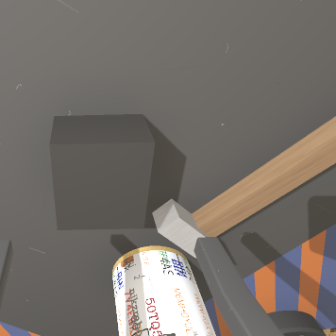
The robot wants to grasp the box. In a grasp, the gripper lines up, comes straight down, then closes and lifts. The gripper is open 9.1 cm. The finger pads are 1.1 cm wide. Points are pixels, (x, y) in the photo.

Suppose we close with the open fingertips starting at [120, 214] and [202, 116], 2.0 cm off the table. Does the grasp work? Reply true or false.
false
